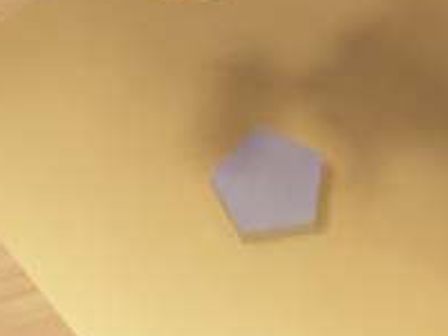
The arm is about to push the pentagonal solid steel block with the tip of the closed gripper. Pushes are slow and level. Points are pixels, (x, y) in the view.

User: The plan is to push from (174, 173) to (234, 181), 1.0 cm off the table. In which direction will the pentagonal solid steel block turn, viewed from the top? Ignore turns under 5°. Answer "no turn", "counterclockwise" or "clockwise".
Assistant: no turn
